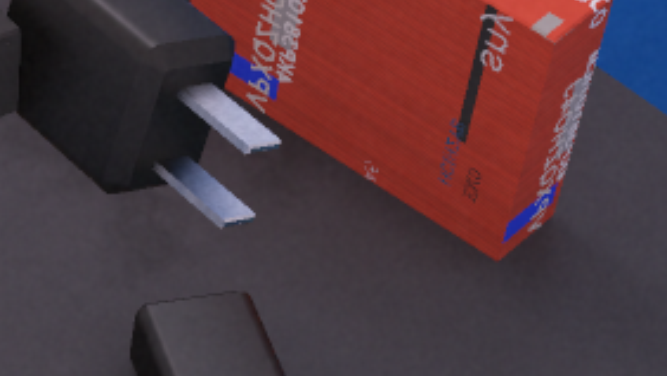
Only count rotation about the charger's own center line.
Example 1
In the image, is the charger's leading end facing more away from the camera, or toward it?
toward

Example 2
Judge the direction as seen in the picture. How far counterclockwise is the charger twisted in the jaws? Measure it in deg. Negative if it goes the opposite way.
-17

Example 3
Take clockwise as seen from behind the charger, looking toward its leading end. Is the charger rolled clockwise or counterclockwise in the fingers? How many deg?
17° counterclockwise

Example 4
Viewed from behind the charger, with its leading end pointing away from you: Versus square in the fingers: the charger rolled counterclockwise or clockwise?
counterclockwise

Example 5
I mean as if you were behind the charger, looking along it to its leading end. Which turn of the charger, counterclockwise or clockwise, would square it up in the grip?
clockwise
